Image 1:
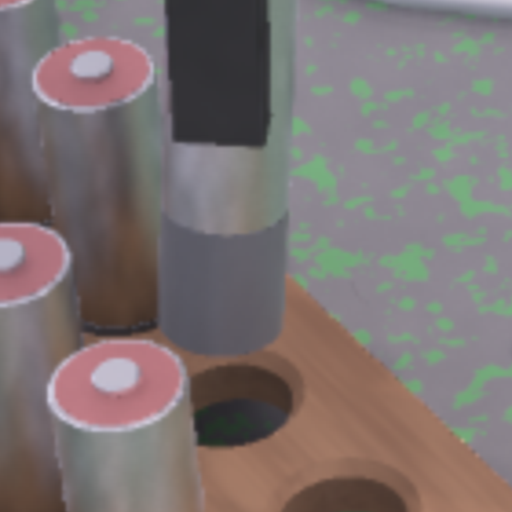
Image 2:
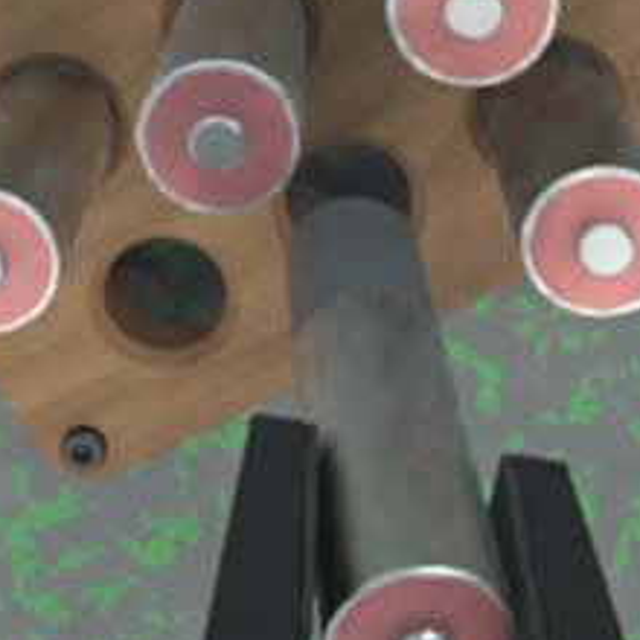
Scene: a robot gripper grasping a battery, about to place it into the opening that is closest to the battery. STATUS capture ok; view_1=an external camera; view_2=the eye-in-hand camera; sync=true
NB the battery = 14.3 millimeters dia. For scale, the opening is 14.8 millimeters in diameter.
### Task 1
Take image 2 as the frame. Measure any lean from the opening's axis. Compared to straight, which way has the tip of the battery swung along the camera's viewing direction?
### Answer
Toward the camera

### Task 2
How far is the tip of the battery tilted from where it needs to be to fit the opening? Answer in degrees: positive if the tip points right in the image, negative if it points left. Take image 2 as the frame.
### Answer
-4°

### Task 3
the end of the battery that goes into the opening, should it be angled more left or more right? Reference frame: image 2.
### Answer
right

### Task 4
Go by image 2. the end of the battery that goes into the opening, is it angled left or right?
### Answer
left
